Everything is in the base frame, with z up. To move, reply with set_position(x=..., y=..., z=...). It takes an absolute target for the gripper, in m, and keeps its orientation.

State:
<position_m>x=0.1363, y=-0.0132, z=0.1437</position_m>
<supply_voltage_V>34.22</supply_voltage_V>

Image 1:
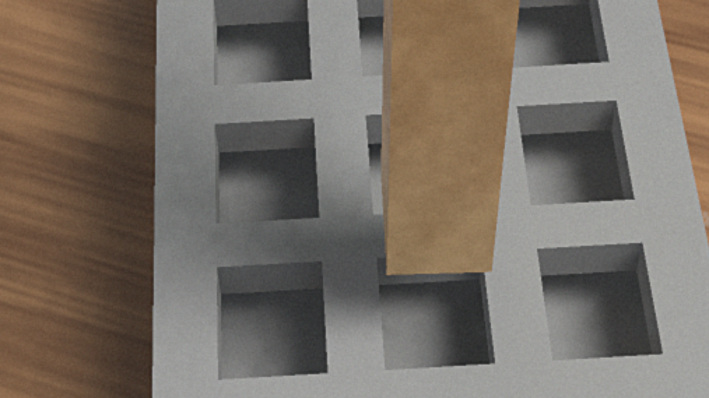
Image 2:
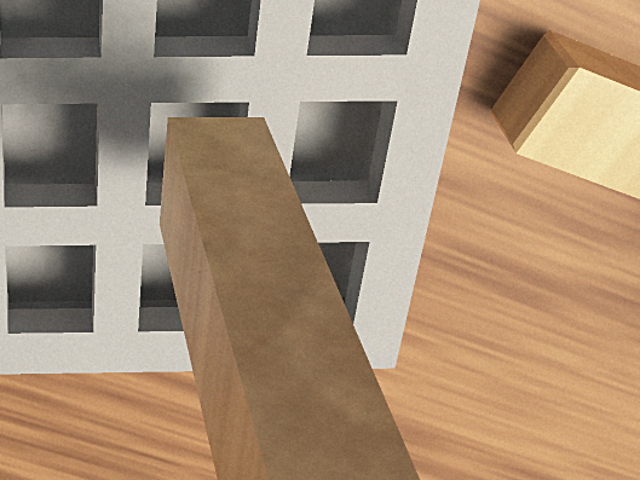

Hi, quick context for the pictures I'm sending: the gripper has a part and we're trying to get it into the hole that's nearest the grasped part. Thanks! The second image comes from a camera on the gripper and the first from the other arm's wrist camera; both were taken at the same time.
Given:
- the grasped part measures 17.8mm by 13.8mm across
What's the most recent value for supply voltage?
34.22 V
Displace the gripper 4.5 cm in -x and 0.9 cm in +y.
set_position(x=0.0913, y=-0.0042, z=0.1437)
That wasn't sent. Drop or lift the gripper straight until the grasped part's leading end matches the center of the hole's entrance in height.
set_position(x=0.1363, y=-0.0132, z=0.1317)
